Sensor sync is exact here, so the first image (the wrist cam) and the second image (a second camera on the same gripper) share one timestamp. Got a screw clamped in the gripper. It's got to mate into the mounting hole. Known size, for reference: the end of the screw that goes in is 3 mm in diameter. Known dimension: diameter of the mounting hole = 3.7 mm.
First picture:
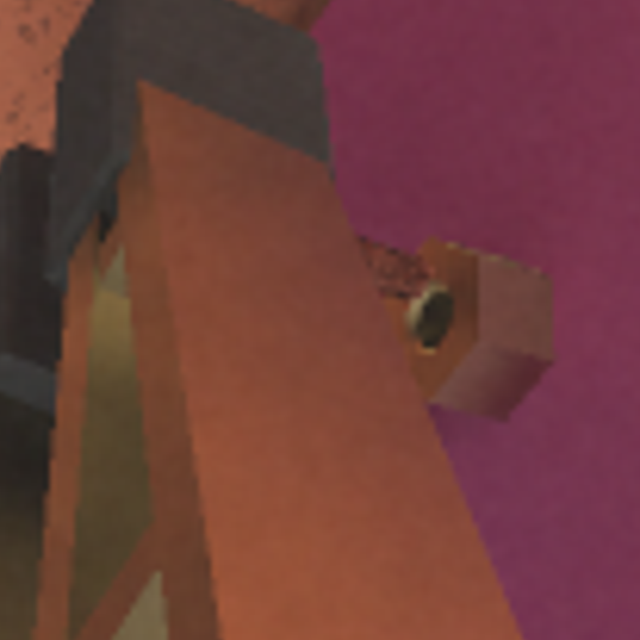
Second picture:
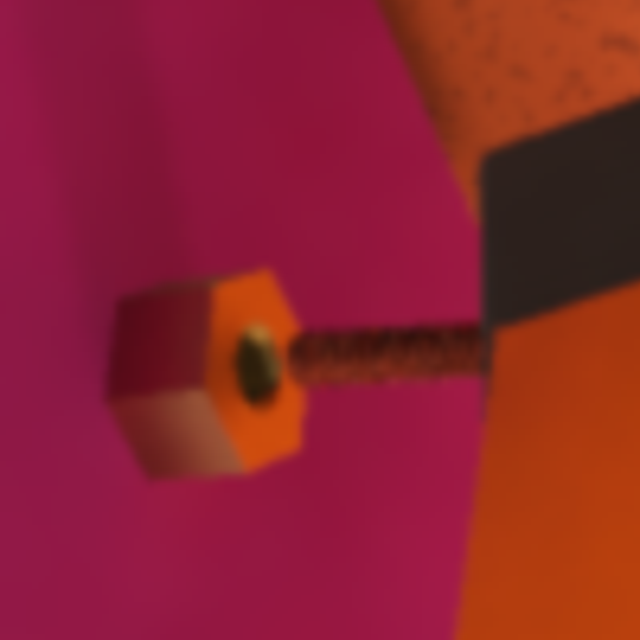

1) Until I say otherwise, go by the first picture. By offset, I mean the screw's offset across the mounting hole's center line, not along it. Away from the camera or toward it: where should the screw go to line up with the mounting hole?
Toward it
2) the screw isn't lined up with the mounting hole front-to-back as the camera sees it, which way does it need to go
forward, toward the camera
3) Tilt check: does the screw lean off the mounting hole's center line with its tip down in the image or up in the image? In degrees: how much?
Can't tell exactly from this view: probably between 3.0 degrees up and 26.0 degrees down. A closer look or another angle would help.
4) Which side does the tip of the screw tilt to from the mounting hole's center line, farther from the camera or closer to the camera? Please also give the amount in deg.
Farther, 2.0 degrees
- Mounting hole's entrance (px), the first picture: (429, 318)
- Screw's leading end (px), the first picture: (416, 279)
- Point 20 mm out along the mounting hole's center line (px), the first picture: (164, 244)
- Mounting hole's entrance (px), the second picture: (258, 368)
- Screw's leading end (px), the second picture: (297, 359)
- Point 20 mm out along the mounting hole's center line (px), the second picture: (610, 329)
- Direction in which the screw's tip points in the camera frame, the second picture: [-0.89, 0.12, 0.43]
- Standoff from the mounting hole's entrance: 1 mm
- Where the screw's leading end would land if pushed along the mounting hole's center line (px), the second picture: (280, 361)
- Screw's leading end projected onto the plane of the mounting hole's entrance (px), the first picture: (429, 283)
